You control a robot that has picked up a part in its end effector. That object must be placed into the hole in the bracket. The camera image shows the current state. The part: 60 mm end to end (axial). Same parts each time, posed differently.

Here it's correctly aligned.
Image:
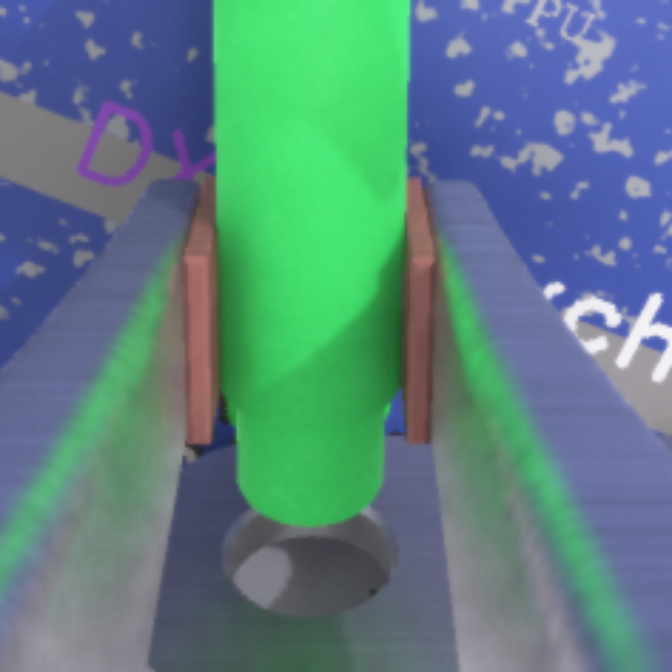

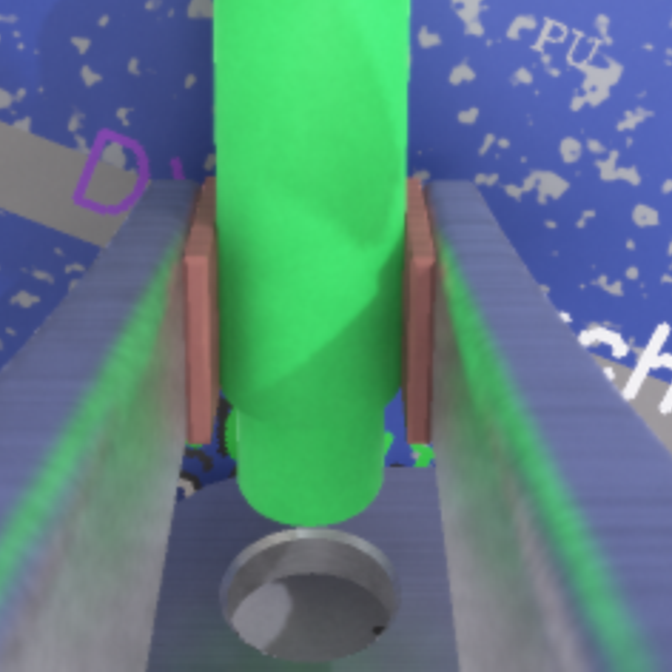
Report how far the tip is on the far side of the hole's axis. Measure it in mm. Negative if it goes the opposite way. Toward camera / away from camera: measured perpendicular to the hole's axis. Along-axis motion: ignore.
3.0
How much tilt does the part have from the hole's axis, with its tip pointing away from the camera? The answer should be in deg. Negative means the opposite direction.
0
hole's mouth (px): (310, 589)

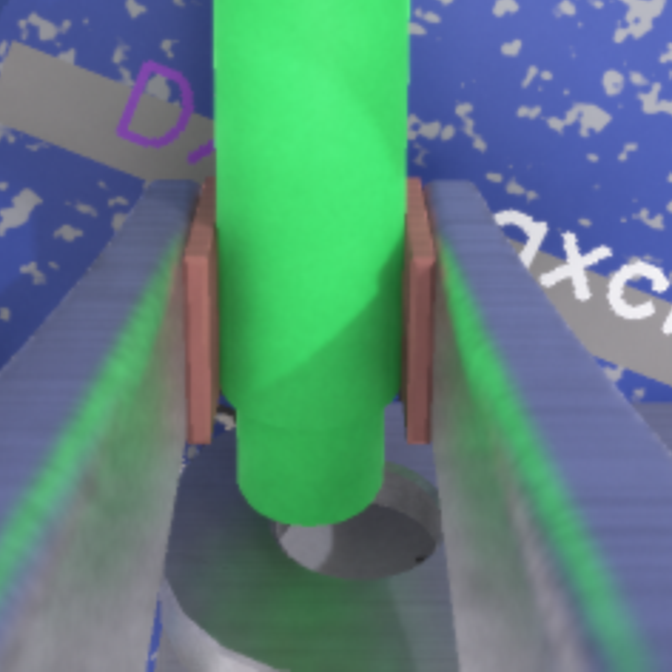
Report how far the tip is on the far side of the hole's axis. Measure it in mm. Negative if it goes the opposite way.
1.1
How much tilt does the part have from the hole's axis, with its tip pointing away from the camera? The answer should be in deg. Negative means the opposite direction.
0
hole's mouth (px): (358, 513)

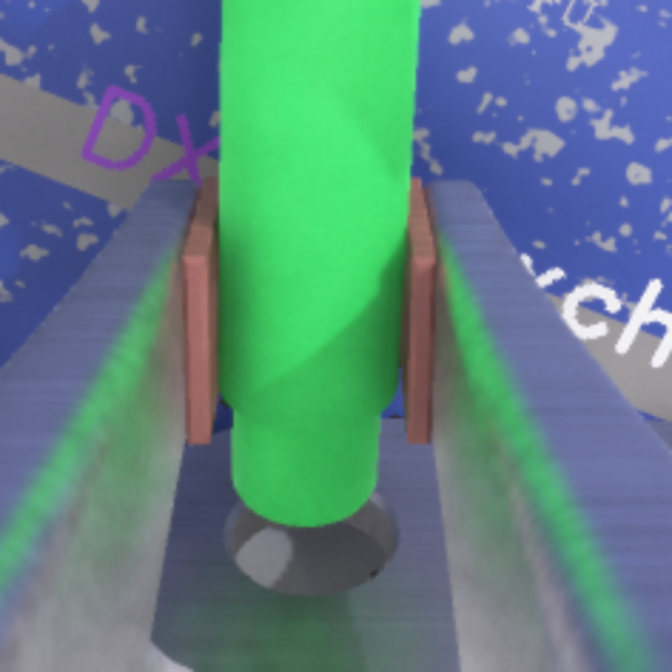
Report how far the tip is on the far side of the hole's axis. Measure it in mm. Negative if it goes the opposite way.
-0.5
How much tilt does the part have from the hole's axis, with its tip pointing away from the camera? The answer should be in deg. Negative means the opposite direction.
2
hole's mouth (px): (311, 530)

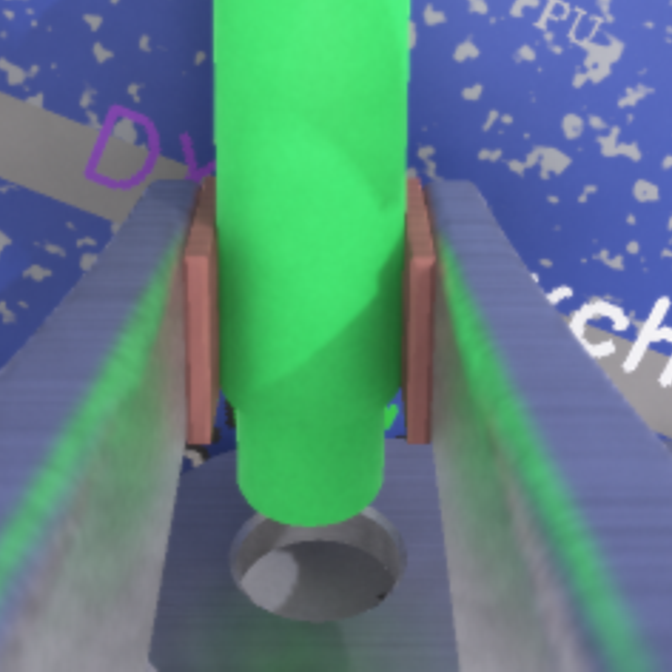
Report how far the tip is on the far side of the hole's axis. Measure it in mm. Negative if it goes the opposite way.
0.3
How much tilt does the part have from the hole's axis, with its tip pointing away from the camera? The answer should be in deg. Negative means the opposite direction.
0
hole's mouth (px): (318, 553)

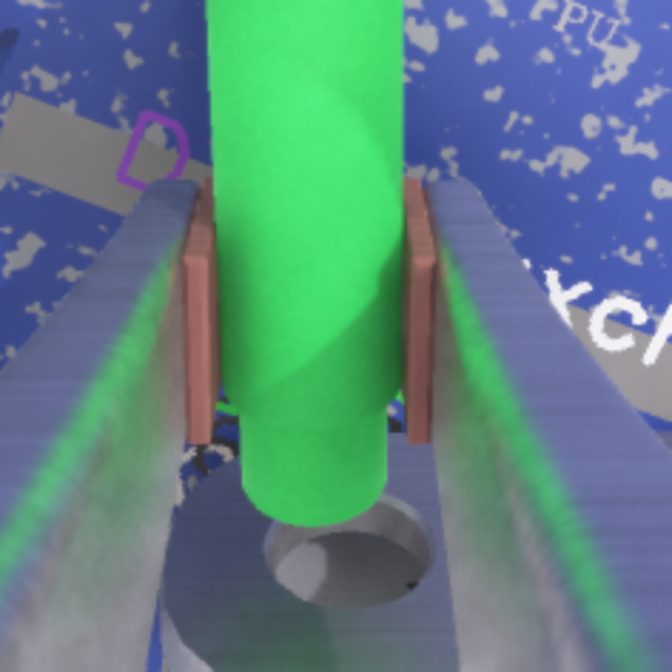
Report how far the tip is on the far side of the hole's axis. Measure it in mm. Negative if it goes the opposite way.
-2.7
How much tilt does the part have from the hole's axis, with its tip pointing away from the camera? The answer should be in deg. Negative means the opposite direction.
0
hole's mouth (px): (350, 544)

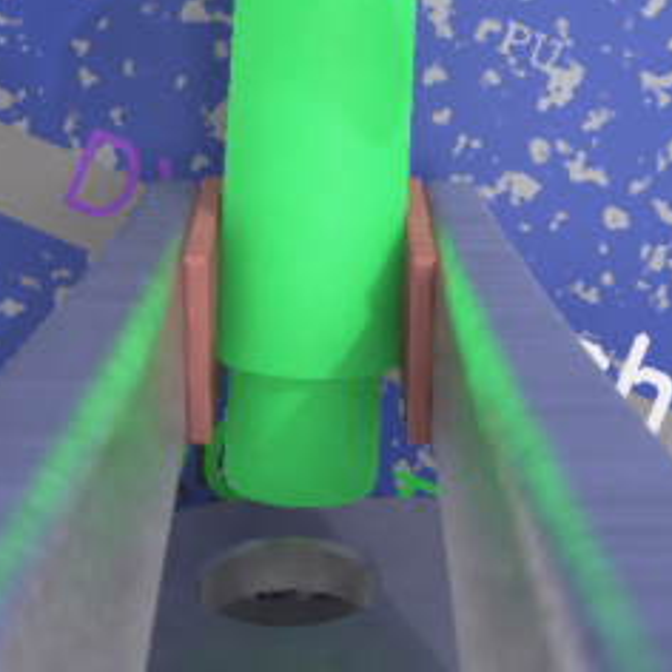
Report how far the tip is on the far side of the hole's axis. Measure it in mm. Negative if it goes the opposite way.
-1.6
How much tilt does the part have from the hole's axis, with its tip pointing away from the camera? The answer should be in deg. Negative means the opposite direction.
-3
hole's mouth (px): (288, 578)

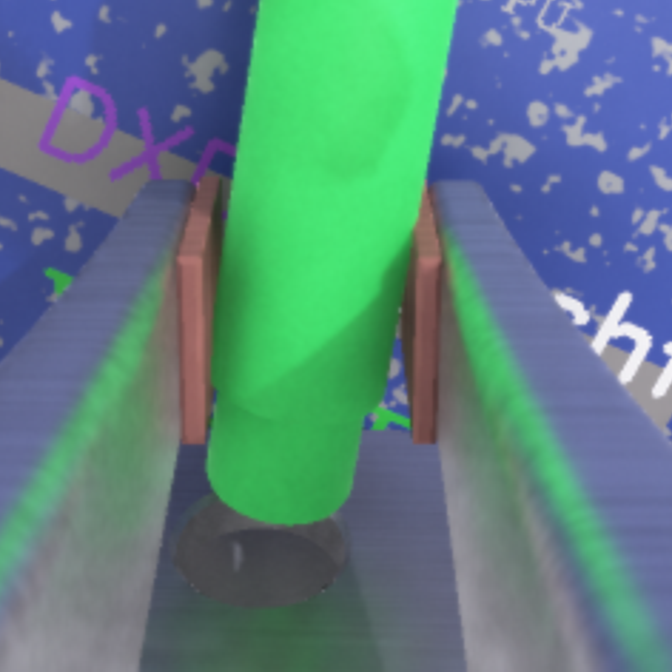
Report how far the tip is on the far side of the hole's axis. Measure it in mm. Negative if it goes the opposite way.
1.5
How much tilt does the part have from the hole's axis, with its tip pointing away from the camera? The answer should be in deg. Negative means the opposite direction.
-1
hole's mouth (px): (261, 540)
